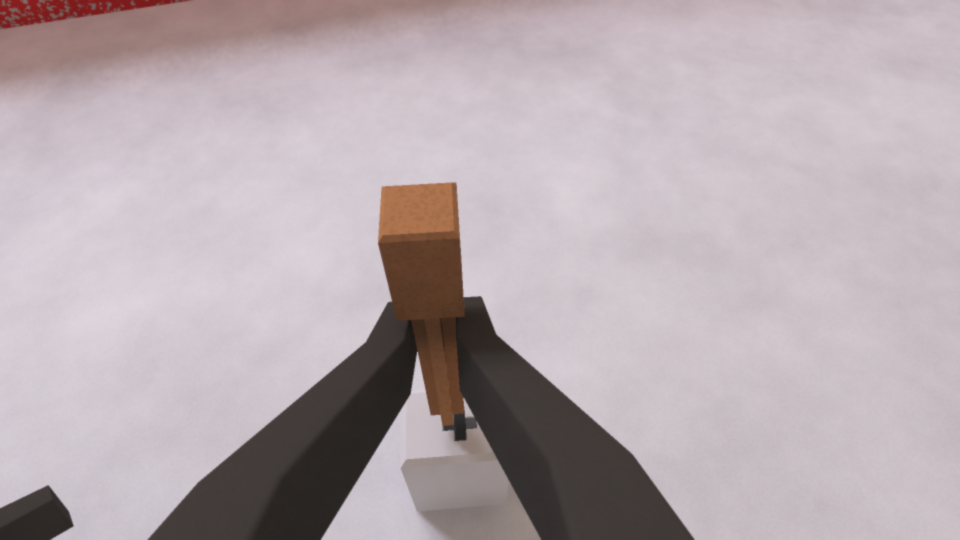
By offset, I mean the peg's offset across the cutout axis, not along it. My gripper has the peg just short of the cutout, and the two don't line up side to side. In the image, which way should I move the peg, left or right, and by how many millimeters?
Right, 3.4 mm
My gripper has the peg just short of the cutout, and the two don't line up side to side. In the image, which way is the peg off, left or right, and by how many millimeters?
Left, 3.4 mm
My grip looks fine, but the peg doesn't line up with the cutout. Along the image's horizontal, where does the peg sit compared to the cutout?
To the left of it.
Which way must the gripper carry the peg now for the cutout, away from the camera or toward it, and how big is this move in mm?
Toward the camera, 2.2 mm.
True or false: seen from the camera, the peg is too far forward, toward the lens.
False
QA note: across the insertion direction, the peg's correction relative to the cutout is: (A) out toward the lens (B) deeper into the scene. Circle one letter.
A
